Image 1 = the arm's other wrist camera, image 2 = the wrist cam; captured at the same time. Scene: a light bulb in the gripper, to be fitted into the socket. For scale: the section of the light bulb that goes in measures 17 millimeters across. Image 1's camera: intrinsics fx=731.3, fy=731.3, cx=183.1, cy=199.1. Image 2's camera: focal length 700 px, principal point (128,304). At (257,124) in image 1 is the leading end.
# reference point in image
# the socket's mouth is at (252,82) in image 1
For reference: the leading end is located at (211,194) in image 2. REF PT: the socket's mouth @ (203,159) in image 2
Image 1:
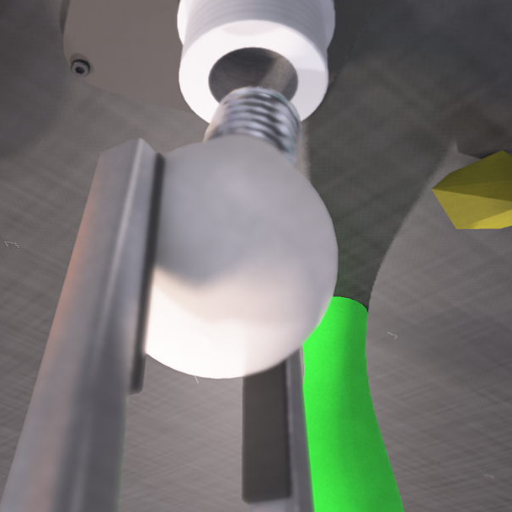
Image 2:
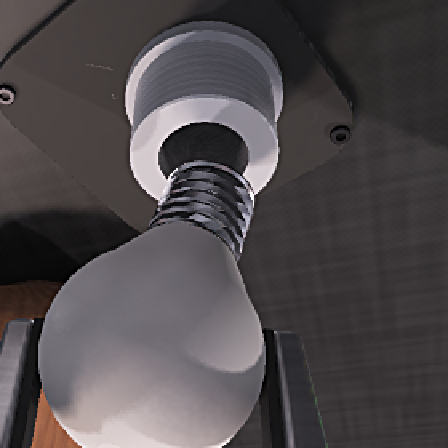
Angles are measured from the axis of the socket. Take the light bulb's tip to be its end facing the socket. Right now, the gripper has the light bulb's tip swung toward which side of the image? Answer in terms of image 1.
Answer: Right

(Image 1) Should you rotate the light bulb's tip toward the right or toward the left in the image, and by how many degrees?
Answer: Toward the left, 8°

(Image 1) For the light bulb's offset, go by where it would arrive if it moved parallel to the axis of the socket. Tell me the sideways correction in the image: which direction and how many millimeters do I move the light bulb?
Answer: Left, 1.2 mm

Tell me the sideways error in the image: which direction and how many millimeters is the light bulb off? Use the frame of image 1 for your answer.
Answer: Right, 1.2 mm

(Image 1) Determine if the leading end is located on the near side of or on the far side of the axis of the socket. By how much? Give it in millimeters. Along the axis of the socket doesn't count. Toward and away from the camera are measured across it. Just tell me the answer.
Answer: 1.0 mm to the far side

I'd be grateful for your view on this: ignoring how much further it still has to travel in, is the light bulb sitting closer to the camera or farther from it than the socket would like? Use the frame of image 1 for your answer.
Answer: farther

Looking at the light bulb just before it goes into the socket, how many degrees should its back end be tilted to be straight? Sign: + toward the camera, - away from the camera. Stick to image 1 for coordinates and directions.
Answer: -12°

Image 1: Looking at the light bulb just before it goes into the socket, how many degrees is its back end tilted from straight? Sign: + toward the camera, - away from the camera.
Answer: +12°

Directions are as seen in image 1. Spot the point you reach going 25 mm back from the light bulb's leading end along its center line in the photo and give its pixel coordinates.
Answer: (233,205)

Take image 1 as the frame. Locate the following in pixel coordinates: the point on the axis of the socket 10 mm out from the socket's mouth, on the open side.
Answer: (251,118)

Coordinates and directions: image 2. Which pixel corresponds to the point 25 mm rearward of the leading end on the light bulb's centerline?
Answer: (173,295)

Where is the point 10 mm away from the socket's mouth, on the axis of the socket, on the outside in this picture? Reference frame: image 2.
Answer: (203,194)

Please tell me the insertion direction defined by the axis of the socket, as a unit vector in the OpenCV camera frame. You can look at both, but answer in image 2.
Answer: [0.07, -0.78, 0.62]

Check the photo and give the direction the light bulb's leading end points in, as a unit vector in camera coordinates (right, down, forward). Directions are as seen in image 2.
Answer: [0.31, -0.75, 0.58]

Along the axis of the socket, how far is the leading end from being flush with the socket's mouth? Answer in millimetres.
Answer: 10.4 mm

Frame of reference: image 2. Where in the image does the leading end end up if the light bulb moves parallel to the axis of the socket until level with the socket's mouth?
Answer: (211,157)

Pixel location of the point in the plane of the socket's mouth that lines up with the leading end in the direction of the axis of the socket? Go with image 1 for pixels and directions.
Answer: (258,87)
